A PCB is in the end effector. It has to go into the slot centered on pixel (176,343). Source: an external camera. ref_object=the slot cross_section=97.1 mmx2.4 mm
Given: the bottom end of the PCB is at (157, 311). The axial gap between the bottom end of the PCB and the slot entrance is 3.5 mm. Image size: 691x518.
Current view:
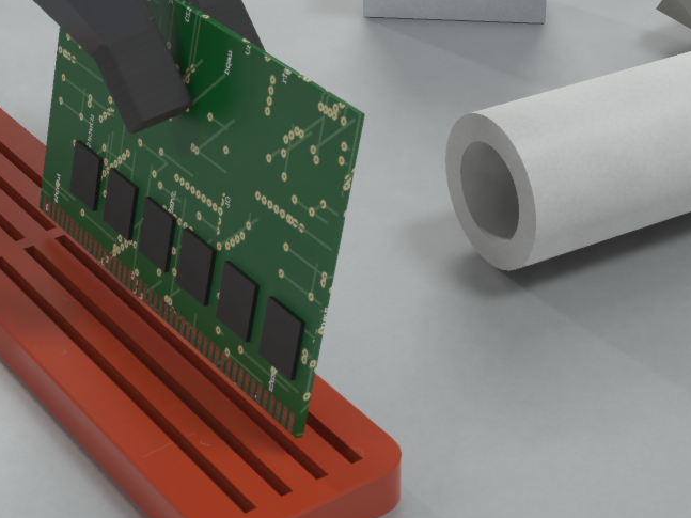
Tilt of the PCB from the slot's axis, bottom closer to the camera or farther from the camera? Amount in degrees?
Closer, 6 degrees
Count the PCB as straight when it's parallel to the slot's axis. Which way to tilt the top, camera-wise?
Toward the camera.
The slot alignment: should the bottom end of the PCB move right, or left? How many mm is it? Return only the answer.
Right, 3.2 mm
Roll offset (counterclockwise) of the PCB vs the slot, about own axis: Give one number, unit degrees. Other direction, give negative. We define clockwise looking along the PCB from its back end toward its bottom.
0
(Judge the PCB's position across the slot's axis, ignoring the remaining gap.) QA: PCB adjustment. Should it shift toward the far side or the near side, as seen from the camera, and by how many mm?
Near side, 6.4 mm
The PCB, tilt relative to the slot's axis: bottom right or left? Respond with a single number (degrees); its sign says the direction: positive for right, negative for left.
-12
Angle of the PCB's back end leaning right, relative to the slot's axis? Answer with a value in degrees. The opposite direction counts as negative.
12
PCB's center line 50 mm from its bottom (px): (193, 65)
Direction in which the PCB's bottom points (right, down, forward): [-0.17, 0.91, 0.38]
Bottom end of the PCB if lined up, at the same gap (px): (175, 328)
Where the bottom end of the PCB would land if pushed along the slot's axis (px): (158, 326)
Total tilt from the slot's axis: 13 degrees
